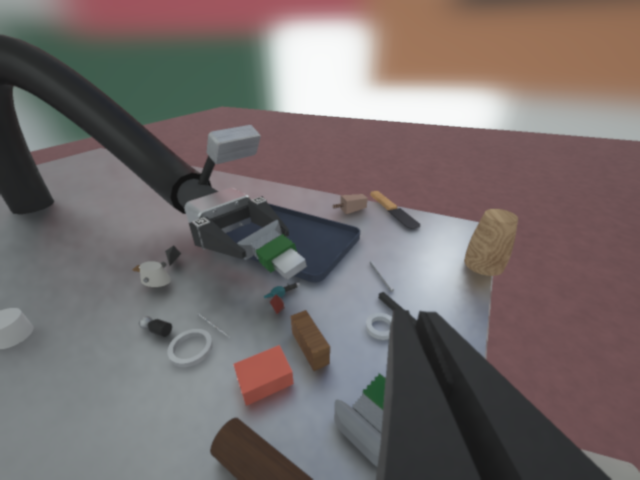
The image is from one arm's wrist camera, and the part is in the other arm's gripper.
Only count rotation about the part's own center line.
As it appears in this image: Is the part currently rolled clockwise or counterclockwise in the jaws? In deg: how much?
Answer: 11 degrees counterclockwise

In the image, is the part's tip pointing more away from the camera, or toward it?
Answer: toward
